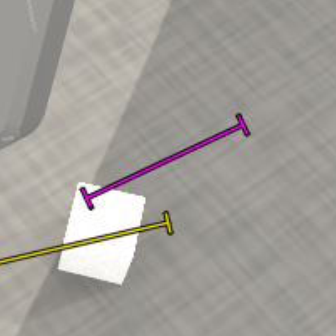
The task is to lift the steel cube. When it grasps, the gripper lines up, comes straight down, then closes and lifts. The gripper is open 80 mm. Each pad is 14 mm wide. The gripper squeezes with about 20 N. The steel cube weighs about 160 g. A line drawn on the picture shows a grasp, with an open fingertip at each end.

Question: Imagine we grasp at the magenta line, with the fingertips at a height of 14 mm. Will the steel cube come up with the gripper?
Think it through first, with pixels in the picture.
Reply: Open fingertips: [86, 198] and [242, 124]
Way in: a finger hits the steel cube at [97, 193].
Answer: No.
